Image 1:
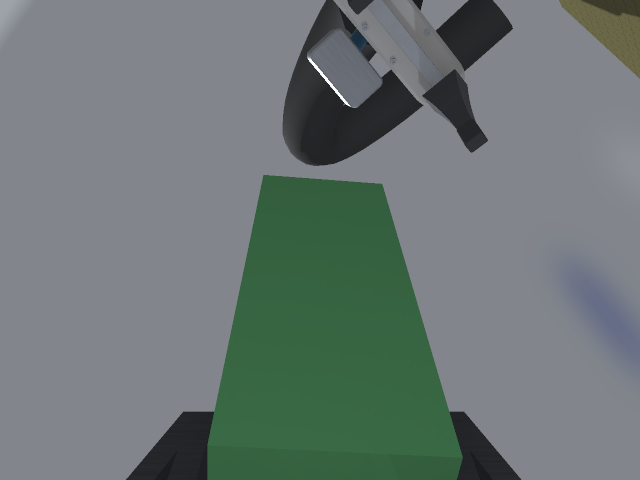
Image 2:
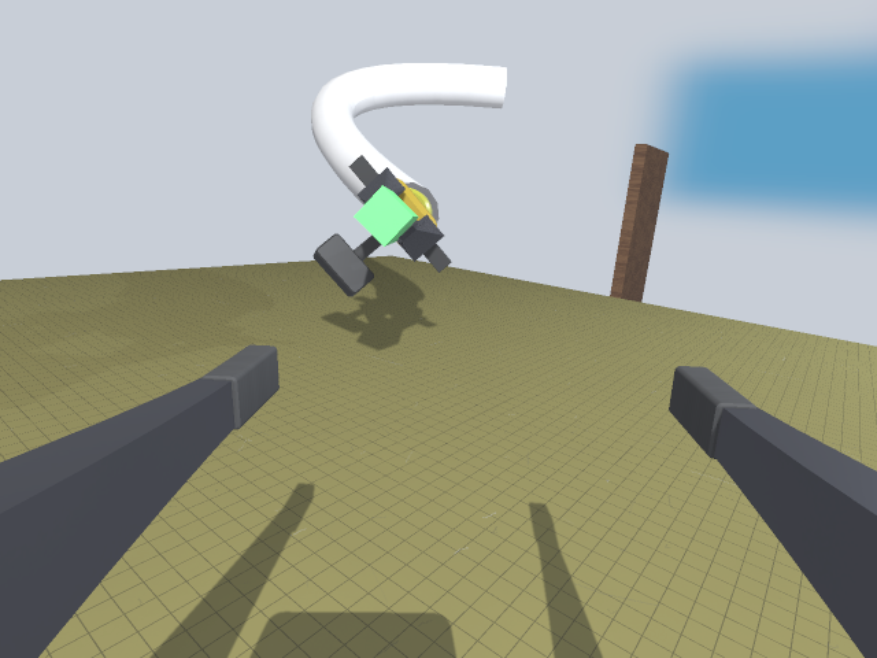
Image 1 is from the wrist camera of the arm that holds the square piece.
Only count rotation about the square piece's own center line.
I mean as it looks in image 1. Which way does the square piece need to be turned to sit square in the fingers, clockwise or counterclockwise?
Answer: Counterclockwise
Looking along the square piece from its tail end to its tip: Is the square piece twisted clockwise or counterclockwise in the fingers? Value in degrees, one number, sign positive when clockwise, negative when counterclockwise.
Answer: 5
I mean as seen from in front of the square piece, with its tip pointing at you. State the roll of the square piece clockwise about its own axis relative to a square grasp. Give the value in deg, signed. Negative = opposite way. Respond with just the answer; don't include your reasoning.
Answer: -5
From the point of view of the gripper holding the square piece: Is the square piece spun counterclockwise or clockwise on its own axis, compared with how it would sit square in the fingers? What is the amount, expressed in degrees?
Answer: 5° clockwise
